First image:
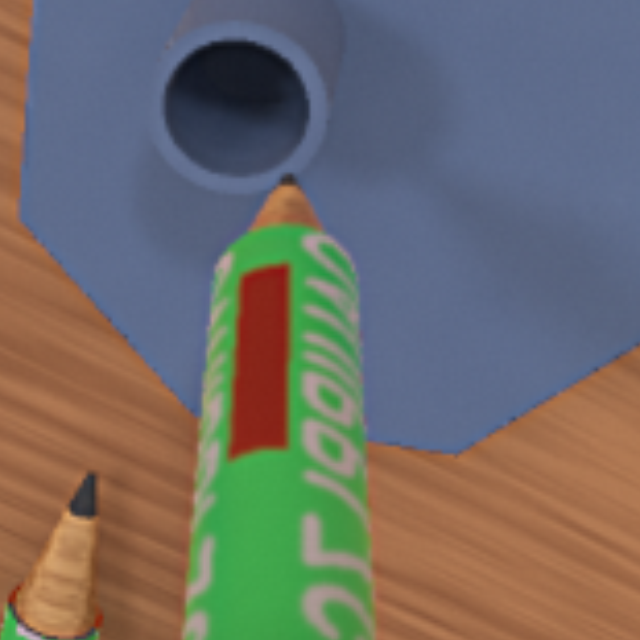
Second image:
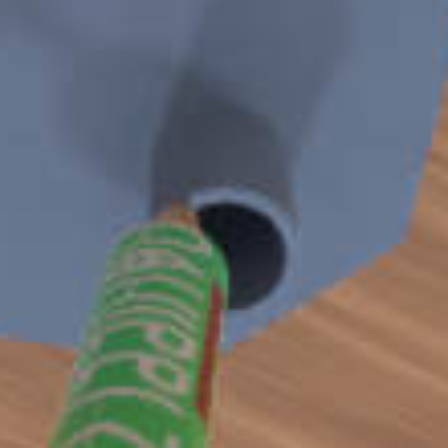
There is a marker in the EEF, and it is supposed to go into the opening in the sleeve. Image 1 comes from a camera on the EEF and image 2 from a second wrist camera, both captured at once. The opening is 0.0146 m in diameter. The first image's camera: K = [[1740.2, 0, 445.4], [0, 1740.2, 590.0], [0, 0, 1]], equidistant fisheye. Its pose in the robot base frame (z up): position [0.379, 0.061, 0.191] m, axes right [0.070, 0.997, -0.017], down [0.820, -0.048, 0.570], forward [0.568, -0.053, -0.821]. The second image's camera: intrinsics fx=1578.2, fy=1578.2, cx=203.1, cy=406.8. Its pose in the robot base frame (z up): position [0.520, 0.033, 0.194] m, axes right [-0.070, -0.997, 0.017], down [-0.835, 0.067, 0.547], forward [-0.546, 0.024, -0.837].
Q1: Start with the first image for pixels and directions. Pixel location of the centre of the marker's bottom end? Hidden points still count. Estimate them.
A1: (288,178)
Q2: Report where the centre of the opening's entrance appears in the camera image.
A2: (235,109)
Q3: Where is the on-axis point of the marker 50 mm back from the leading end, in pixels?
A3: (282,468)
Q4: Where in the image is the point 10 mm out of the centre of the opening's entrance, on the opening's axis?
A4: (222,143)
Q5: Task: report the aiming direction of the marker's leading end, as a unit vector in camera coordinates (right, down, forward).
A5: [-0.07, -0.64, 0.77]
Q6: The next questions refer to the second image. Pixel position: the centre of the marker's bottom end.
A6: (182,202)
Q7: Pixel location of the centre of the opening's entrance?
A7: (225,258)
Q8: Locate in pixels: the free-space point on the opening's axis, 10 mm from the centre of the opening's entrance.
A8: (227,299)
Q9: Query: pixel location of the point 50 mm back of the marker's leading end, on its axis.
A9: (138,406)
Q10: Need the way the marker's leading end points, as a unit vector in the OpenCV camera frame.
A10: [0.07, -0.47, 0.88]
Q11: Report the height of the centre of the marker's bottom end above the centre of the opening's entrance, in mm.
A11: 0.2 mm
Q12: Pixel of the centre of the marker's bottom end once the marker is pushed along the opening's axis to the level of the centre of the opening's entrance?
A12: (182,201)
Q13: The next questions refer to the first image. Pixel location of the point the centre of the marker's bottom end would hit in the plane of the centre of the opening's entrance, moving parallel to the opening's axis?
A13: (288,177)
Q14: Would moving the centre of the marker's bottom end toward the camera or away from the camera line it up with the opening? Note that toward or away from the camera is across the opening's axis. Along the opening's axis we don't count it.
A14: toward
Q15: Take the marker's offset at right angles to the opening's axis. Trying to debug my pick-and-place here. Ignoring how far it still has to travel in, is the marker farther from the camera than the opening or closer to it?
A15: Farther
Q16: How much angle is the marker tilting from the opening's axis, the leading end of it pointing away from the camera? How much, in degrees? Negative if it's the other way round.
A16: -3
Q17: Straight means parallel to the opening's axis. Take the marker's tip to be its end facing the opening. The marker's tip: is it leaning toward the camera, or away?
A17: toward
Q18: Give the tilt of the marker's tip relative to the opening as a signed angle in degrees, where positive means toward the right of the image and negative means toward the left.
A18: -6°
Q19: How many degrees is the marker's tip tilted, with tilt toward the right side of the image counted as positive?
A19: -6°
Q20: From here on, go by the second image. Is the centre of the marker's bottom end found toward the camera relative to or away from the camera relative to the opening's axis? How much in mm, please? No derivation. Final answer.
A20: toward, 7.5 mm
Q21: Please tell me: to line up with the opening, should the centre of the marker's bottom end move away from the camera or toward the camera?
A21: away
